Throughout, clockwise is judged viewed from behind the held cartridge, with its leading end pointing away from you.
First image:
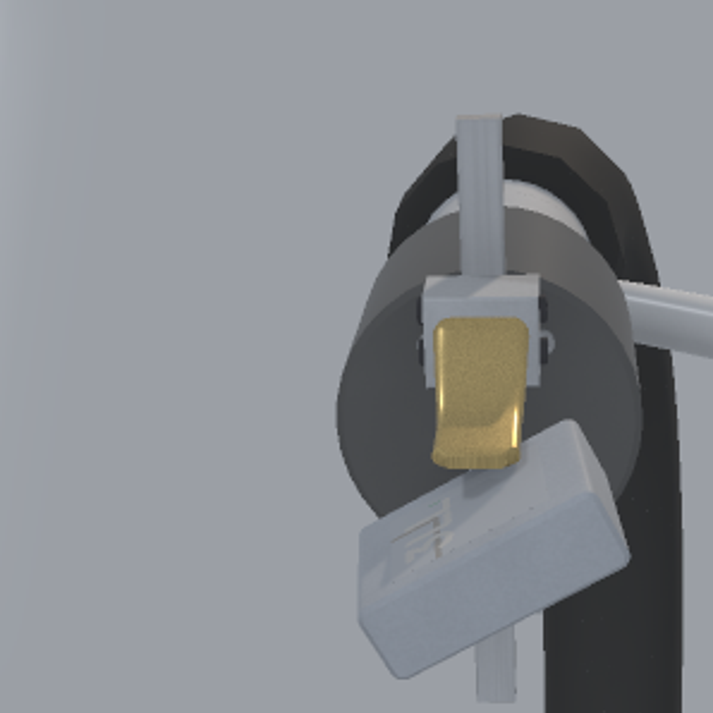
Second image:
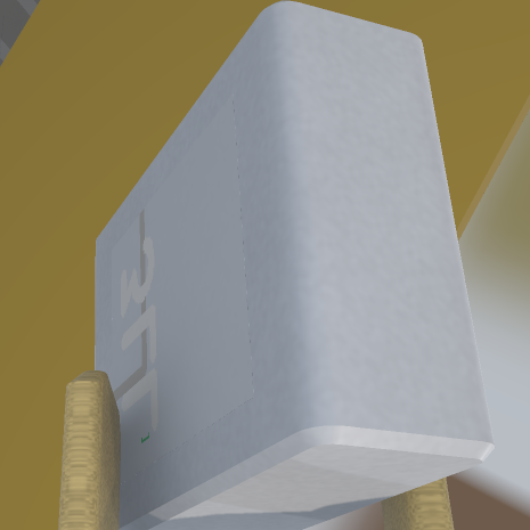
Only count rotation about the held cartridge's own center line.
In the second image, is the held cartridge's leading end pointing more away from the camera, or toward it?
Away
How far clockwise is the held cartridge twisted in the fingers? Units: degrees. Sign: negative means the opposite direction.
+27
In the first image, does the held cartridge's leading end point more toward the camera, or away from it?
Toward
